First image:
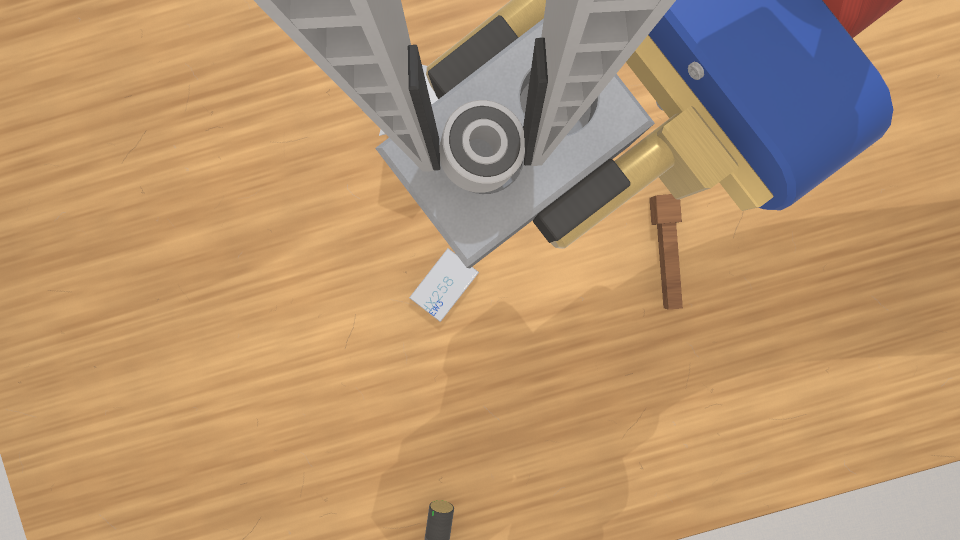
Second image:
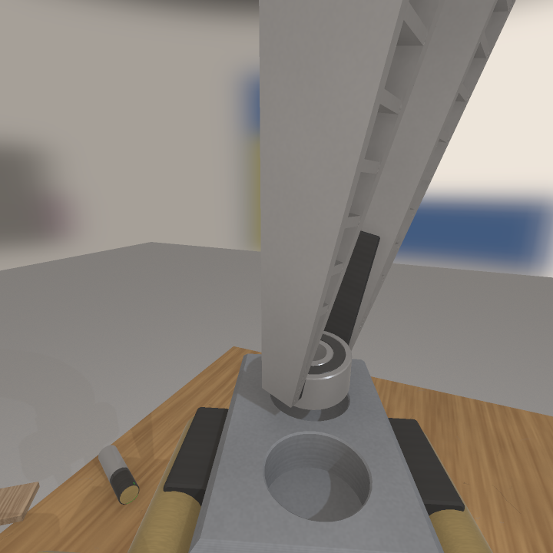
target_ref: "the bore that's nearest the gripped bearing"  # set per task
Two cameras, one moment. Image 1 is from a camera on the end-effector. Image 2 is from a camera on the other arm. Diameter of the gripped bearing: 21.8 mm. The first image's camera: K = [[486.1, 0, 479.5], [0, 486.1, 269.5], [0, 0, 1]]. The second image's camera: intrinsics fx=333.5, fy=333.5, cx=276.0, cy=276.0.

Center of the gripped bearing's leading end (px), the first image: (478, 153)
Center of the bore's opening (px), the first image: (484, 153)
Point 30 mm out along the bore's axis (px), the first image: (483, 120)
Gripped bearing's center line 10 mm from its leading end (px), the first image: (484, 141)
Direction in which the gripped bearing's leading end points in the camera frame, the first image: [-0.17, 0.07, 0.98]
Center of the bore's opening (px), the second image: (309, 394)
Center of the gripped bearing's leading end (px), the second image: (311, 380)
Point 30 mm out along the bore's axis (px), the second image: (316, 295)
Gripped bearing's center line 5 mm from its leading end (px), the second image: (311, 366)
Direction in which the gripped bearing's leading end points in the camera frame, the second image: [0.03, 0.90, 0.43]
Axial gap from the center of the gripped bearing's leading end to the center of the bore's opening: 3.4 mm
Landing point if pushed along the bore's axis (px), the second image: (310, 390)
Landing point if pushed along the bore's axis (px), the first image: (478, 156)
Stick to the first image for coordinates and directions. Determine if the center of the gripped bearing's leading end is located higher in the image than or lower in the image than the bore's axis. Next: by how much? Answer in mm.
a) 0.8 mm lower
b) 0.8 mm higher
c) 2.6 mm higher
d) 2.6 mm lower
a
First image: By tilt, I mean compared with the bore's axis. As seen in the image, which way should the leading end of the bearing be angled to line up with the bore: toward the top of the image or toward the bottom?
top
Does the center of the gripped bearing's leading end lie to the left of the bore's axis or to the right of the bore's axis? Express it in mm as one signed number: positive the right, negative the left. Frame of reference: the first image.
-1.7
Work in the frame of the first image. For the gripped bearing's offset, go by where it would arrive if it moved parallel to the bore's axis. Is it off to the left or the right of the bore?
left
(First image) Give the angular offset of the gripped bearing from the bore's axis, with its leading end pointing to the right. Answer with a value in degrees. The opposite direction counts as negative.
-10
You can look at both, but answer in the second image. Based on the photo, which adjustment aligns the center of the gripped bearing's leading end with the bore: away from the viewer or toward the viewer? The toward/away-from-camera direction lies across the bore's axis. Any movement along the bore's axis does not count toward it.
Toward
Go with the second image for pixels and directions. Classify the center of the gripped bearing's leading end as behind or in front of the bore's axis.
Behind
